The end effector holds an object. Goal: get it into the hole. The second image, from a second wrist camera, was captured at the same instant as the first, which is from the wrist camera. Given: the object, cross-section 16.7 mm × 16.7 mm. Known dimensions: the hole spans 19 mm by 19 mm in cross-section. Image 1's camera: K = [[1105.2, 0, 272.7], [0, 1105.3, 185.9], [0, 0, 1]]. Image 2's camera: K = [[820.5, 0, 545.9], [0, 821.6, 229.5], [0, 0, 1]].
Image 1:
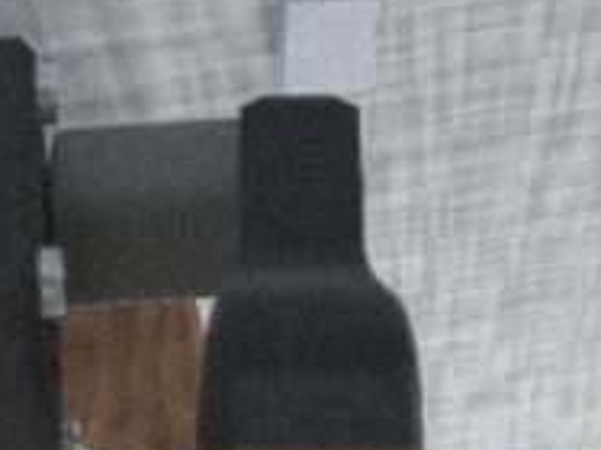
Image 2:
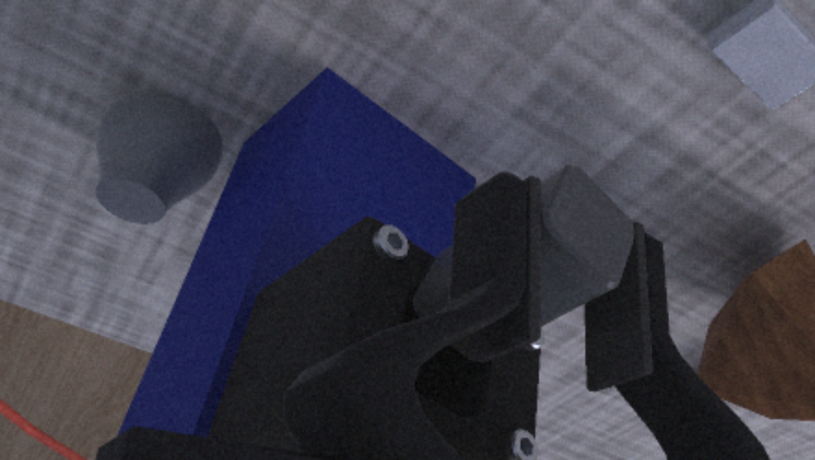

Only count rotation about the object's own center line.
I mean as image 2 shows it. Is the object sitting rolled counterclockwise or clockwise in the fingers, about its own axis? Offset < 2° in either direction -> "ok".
clockwise
